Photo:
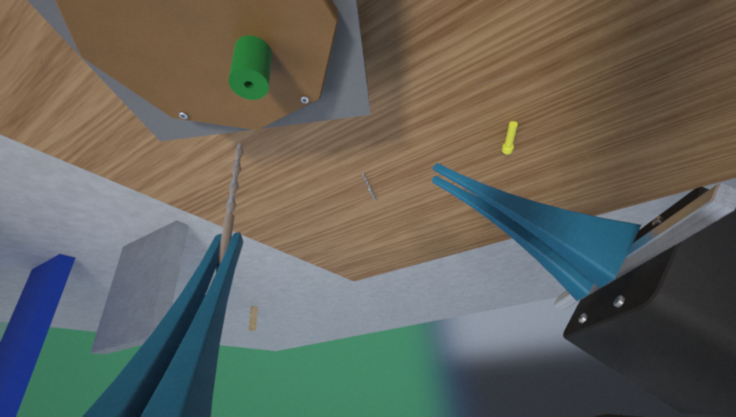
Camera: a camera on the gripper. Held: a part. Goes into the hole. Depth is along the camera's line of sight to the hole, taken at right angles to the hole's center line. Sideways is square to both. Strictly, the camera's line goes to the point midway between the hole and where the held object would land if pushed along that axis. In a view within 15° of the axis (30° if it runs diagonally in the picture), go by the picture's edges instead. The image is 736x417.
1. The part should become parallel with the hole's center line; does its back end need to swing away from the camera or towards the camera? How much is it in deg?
away, 1°
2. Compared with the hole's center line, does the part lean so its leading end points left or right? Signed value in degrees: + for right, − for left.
0
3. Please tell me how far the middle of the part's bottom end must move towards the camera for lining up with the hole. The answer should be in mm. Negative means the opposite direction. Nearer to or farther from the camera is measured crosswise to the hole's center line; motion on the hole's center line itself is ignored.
-4.4
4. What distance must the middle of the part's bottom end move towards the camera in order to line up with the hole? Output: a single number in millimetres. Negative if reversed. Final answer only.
-4.4
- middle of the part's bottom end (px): (240, 146)
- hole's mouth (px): (248, 85)
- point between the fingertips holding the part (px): (230, 236)
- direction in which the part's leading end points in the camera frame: [-0.08, -0.85, 0.52]
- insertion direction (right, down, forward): [-0.07, -0.86, 0.50]
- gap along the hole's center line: 41.2 mm
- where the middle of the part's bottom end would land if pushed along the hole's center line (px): (250, 77)
